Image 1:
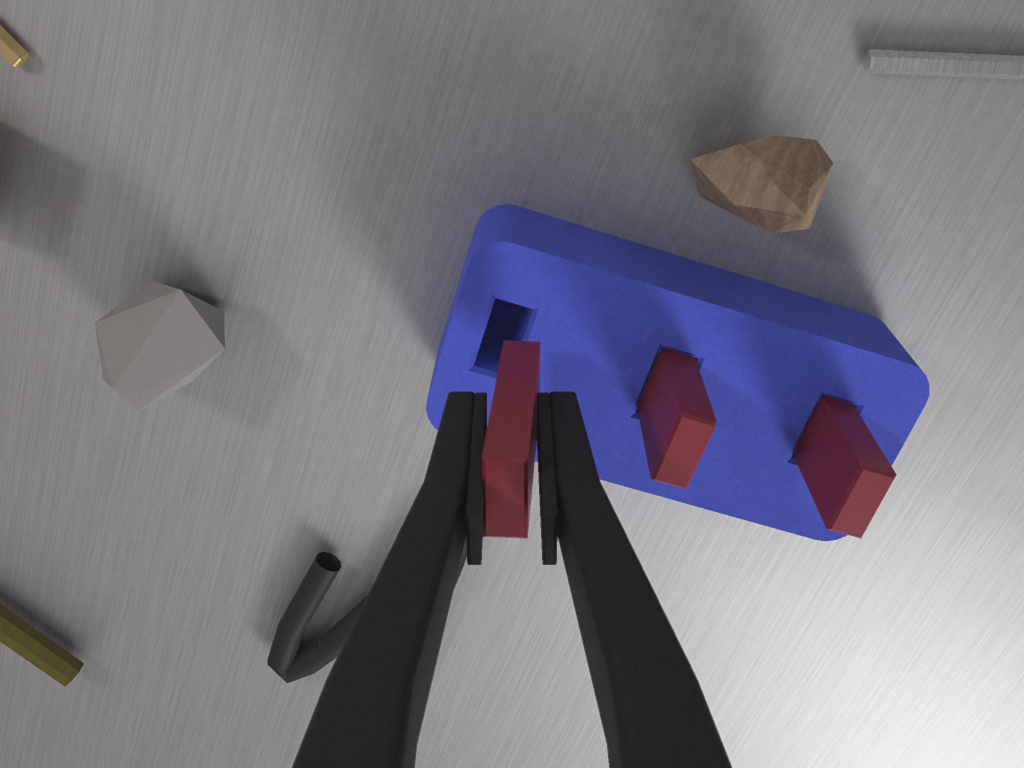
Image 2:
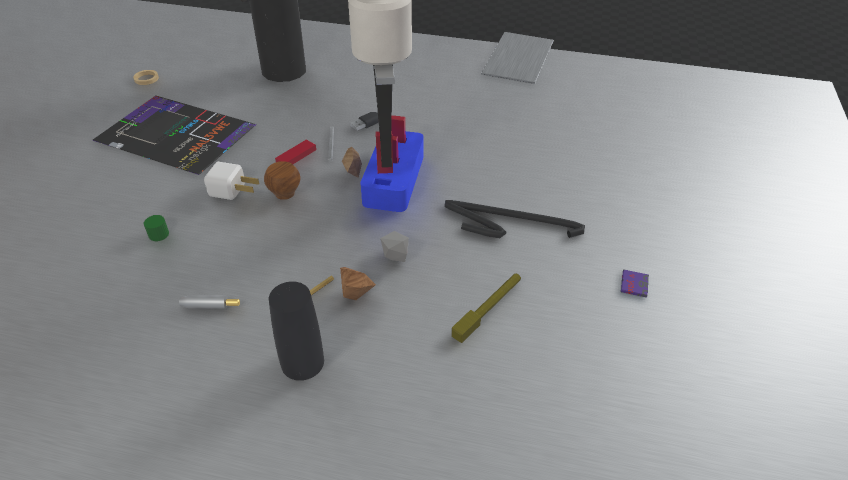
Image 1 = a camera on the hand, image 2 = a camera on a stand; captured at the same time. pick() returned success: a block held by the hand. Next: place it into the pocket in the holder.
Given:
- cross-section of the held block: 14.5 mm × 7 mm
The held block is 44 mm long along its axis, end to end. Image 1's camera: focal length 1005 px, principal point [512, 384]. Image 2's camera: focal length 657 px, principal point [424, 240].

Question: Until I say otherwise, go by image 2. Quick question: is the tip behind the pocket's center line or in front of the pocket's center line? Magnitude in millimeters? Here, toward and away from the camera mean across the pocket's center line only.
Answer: 4 mm behind
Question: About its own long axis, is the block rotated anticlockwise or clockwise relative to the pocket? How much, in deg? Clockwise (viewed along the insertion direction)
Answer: 17° anticlockwise
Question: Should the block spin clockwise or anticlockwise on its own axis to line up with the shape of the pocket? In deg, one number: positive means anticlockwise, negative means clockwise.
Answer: -17
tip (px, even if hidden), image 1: [522, 374]
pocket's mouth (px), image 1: [502, 339]
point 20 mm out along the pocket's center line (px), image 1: [499, 384]
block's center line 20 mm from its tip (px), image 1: [515, 424]
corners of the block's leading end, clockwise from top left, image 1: [506, 342], [537, 343], [536, 405], [507, 405]
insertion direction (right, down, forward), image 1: [0.02, -0.44, 0.90]
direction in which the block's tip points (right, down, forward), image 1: [0.07, -0.44, 0.89]
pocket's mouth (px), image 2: [382, 181]
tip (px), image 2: [385, 171]
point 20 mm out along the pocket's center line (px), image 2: [381, 164]
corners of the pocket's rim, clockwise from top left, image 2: [375, 178], [390, 180], [389, 185], [373, 183]
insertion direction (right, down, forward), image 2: [-0.01, 0.72, 0.69]
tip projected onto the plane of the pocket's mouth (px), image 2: [385, 178]
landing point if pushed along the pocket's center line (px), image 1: [522, 355]
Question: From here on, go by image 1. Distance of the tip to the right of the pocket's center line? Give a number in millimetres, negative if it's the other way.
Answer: 4
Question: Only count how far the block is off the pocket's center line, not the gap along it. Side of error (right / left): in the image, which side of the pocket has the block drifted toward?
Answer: Right
